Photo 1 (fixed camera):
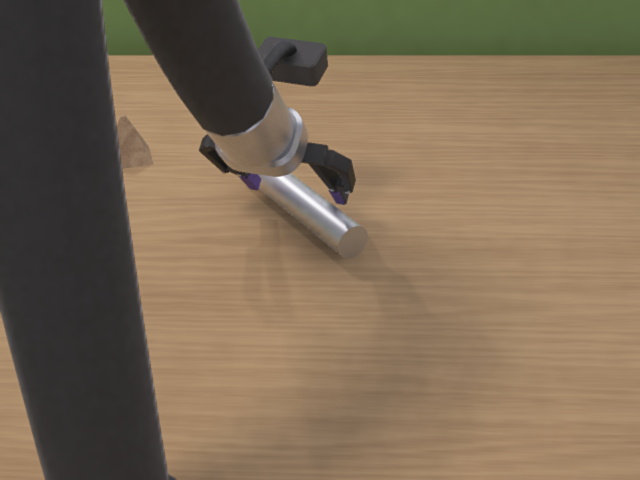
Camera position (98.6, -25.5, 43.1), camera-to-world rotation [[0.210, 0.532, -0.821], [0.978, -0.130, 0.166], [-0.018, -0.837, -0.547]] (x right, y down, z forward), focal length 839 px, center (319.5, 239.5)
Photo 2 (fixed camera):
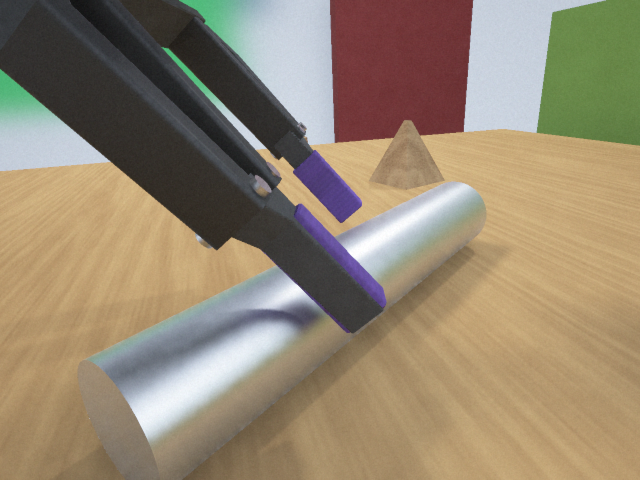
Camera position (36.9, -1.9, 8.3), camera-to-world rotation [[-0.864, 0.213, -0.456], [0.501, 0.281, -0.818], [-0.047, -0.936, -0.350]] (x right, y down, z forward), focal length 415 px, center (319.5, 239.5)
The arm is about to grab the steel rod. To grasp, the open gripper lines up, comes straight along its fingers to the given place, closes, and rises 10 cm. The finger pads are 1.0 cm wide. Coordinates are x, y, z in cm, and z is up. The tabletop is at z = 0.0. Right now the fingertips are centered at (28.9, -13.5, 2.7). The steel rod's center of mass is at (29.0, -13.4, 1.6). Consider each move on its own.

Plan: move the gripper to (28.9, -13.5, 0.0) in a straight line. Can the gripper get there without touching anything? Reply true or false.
false

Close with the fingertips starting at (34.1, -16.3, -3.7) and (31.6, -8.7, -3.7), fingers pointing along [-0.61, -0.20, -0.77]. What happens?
A finger hits the table on the way in.

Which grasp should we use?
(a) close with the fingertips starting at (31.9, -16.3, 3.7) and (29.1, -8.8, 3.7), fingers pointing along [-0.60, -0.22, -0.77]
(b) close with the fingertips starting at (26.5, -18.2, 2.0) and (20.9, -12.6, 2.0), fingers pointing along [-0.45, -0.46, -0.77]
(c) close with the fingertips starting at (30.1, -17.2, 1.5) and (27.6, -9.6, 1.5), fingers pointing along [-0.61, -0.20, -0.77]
(c)
